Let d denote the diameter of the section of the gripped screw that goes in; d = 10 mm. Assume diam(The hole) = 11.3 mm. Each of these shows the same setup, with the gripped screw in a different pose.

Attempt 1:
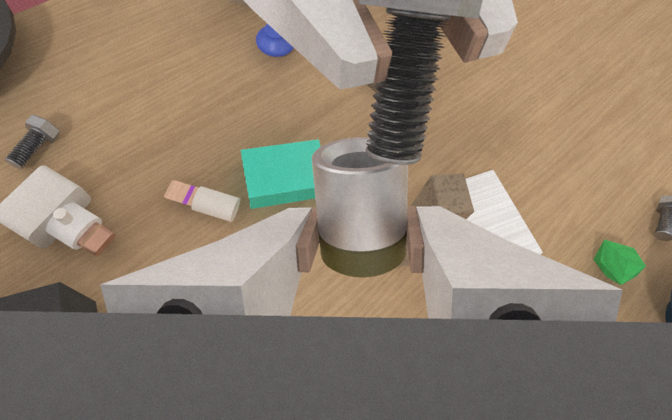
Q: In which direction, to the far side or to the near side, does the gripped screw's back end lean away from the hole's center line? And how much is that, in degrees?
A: 4° to the far side
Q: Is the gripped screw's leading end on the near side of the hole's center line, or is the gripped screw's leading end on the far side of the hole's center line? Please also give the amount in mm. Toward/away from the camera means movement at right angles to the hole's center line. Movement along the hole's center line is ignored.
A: 9.4 mm to the near side

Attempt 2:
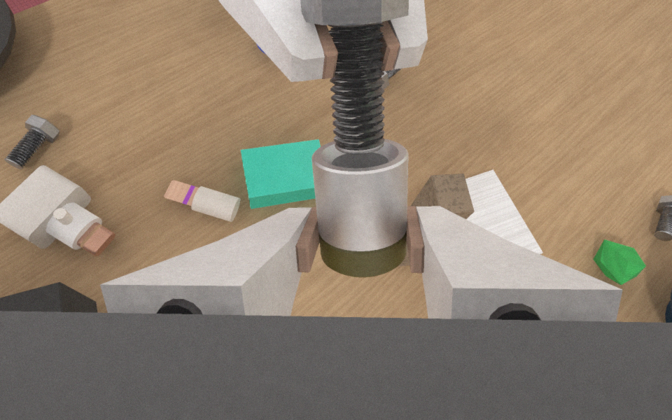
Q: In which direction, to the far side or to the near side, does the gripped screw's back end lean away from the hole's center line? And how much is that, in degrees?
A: 0°
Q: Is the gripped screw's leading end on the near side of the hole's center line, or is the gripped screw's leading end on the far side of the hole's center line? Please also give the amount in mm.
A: 0.0 mm
